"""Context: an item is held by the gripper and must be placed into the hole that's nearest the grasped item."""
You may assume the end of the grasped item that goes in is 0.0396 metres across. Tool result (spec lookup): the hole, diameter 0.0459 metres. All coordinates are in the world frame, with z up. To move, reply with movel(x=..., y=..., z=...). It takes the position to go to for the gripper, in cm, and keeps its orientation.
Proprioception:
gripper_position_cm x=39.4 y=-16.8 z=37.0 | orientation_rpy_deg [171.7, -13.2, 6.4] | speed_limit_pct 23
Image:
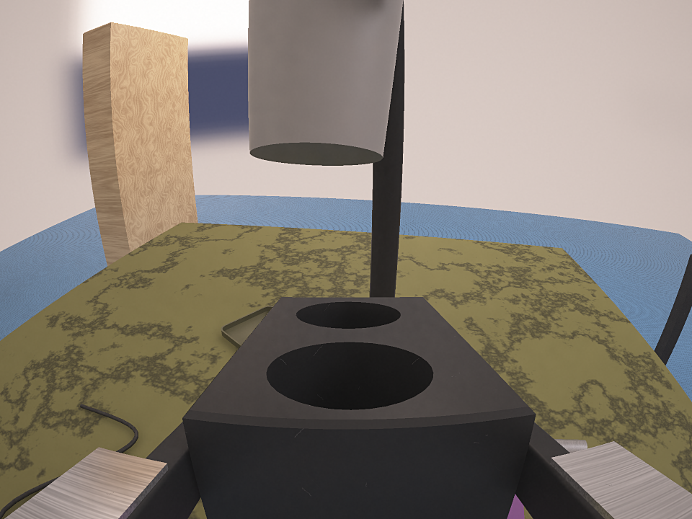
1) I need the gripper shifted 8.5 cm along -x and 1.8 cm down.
movel(x=30.9, y=-16.8, z=35.2)
